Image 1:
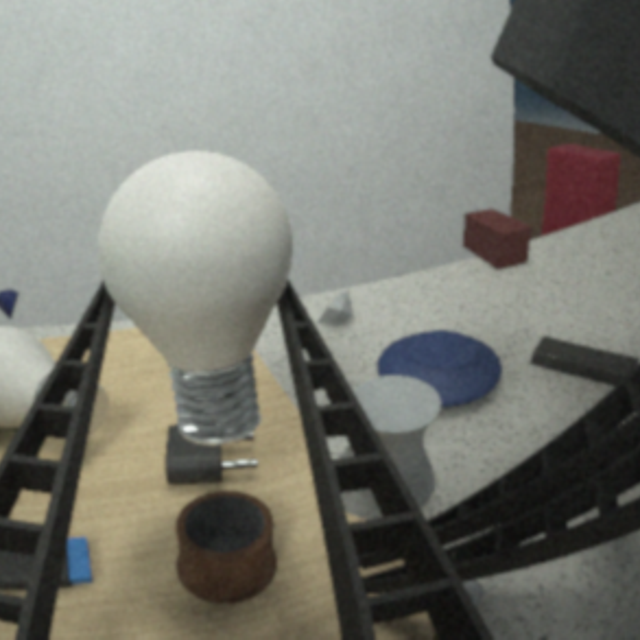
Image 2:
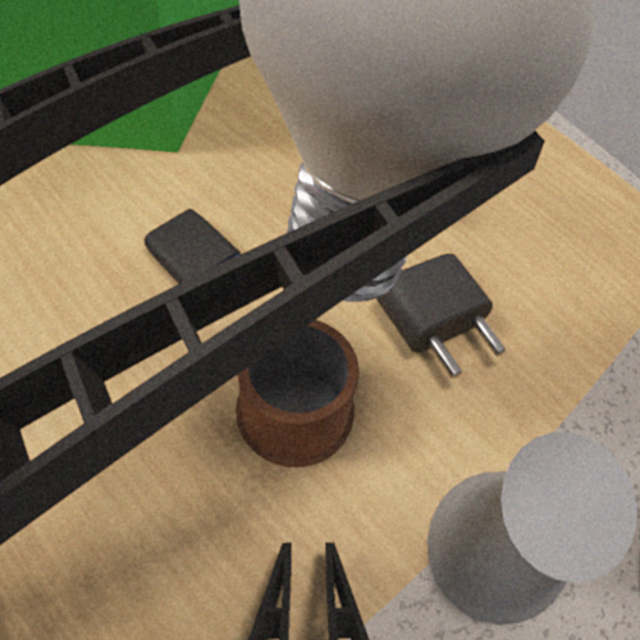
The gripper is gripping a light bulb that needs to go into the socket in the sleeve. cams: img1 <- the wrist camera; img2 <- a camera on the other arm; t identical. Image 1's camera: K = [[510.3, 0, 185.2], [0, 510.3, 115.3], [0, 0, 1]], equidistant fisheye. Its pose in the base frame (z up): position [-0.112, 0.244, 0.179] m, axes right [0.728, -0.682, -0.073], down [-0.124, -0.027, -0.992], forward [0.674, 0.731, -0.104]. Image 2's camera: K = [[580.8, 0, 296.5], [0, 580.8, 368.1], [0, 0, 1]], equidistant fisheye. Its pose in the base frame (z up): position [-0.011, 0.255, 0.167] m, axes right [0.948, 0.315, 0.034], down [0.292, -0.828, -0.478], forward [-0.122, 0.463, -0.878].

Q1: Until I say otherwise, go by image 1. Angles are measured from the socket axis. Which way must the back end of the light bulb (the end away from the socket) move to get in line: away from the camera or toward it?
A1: Toward it

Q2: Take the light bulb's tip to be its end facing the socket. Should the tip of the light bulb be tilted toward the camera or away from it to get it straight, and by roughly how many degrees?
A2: Away from the camera, 10°

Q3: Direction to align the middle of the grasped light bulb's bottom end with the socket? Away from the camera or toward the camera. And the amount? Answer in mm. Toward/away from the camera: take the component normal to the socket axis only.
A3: 8.6 mm toward

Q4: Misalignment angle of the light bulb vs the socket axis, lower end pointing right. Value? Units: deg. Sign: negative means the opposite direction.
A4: +4

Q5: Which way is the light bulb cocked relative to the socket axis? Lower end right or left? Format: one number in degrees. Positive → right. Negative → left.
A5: +4
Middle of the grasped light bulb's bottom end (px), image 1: (219, 425)
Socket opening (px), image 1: (224, 522)
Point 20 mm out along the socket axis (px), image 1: (222, 486)
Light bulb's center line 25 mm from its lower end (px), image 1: (210, 355)
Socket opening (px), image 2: (298, 367)
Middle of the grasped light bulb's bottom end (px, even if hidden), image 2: (341, 261)
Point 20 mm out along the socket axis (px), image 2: (301, 327)
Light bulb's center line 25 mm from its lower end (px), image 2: (369, 166)
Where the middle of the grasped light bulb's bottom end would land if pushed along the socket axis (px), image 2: (326, 355)
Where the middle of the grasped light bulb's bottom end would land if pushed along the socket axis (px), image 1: (224, 505)

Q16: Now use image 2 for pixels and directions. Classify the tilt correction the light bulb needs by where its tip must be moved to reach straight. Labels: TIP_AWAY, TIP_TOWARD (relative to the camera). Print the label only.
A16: TIP_AWAY

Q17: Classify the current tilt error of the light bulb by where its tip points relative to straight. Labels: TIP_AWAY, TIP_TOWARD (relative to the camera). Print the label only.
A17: TIP_TOWARD

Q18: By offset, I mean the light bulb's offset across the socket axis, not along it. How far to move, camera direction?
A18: 4.6 mm toward the camera.
